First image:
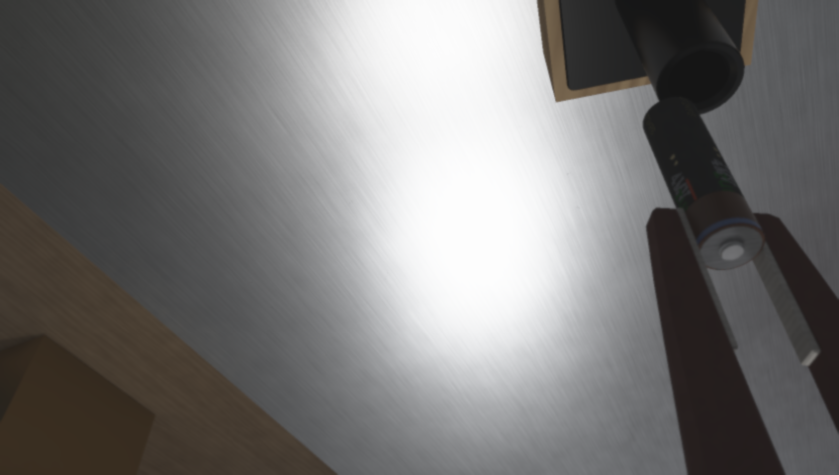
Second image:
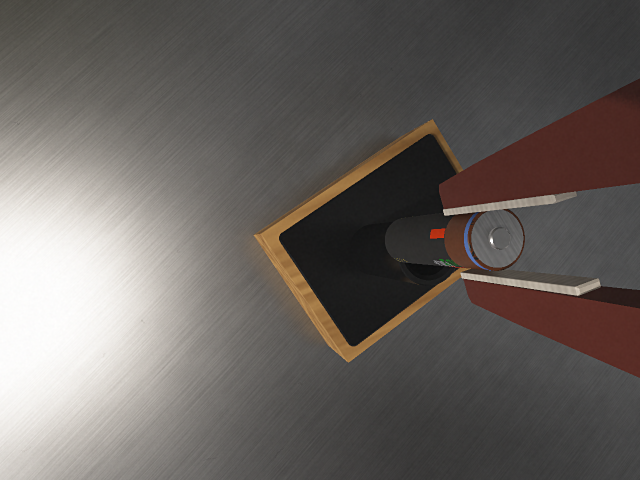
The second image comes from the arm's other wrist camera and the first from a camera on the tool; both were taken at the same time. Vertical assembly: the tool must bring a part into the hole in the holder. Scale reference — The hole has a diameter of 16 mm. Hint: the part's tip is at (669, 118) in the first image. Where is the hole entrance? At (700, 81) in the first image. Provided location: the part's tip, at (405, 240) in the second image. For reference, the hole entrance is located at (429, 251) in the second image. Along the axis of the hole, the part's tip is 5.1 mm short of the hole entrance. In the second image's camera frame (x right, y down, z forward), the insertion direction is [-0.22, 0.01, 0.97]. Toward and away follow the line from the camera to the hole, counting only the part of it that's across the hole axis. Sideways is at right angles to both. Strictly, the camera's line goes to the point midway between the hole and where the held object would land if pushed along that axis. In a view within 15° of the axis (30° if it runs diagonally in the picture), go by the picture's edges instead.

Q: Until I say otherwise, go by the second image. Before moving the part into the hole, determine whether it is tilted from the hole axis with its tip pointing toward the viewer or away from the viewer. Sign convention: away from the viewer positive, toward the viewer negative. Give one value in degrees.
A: -1
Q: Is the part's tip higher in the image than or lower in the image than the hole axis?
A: Higher
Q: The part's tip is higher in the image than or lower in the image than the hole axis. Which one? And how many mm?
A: 4 mm higher
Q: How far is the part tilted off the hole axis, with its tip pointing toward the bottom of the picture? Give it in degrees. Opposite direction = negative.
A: 0
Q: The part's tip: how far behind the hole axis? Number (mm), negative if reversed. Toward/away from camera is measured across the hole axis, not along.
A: -11
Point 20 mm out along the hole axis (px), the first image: (724, 124)
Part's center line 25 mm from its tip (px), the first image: (696, 176)
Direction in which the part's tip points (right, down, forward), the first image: [0.00, -0.69, 0.73]
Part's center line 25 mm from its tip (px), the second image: (443, 239)
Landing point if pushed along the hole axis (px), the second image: (399, 240)
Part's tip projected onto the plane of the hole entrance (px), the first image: (664, 108)
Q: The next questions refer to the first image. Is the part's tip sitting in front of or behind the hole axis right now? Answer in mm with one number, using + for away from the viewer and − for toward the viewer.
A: 3
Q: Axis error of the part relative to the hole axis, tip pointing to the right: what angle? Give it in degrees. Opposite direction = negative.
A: -1
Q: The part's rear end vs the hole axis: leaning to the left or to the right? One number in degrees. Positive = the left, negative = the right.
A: -1
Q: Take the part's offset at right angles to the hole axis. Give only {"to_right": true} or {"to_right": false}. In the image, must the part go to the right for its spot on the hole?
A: {"to_right": true}
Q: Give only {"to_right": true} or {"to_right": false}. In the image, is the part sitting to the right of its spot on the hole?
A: {"to_right": false}
